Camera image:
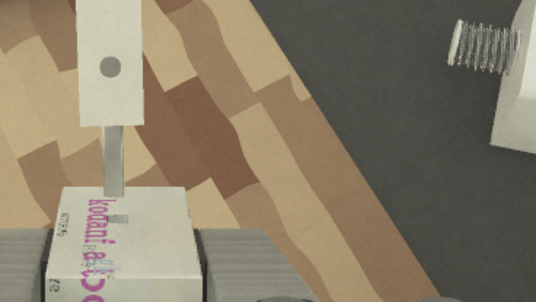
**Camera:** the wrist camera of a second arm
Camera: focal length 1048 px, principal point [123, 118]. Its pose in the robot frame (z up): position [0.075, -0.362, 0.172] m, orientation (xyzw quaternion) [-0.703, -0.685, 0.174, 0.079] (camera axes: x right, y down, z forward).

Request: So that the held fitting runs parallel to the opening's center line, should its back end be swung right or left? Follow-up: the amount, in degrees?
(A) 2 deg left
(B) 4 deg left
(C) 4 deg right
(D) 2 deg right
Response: D
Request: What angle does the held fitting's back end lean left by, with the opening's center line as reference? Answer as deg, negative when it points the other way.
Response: +2
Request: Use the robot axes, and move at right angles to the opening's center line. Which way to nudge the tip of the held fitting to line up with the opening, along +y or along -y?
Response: -y
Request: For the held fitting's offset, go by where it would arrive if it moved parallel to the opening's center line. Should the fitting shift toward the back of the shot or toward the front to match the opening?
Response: Toward the back
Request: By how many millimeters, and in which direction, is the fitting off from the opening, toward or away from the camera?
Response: 10.6 mm toward the camera
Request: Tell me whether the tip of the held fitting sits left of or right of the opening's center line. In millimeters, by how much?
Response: 0.4 mm left
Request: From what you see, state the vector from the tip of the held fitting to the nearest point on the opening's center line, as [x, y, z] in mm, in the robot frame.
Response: [-5.9, -0.9, -8.8]
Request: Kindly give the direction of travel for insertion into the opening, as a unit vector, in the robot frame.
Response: [0.83, -0.08, -0.55]
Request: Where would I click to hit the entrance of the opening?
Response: [117, 218]
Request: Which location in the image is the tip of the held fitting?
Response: [114, 193]
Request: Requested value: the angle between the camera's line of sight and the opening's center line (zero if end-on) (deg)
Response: 72
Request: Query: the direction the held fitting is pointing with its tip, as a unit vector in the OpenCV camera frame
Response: [0.03, 0.98, 0.19]
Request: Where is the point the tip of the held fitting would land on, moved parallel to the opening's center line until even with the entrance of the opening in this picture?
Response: [114, 244]
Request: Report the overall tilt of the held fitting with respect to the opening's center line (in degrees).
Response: 3
